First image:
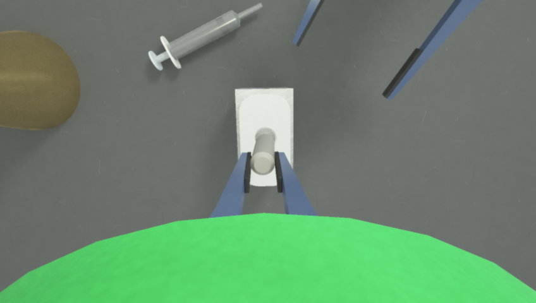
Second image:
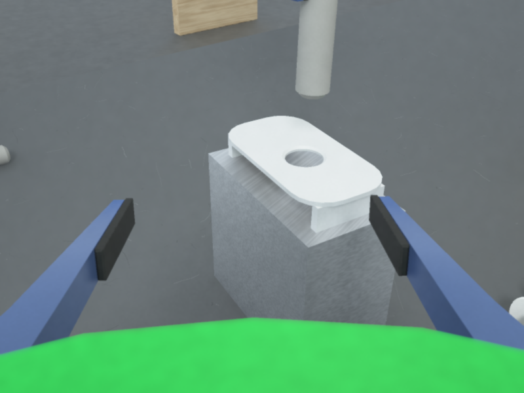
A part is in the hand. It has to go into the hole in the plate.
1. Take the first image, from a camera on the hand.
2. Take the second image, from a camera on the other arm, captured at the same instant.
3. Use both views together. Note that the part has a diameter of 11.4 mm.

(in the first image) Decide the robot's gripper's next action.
Tilt the part's tail end 2 degrees right, pivoting on its tip. Shift the part 2.2 mm down in the image. Then slide it straight in.
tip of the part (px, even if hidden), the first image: [265, 142]
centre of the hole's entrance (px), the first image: [265, 138]
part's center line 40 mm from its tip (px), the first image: [262, 162]
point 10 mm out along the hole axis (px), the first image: [265, 141]
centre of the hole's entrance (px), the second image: [304, 156]
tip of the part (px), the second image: [312, 95]
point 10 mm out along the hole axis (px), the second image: [305, 130]
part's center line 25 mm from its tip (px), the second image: [317, 18]
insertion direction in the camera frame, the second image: [-0.01, 0.84, 0.54]
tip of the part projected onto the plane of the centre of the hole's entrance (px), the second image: [308, 158]
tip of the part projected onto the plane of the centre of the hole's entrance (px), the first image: [264, 135]
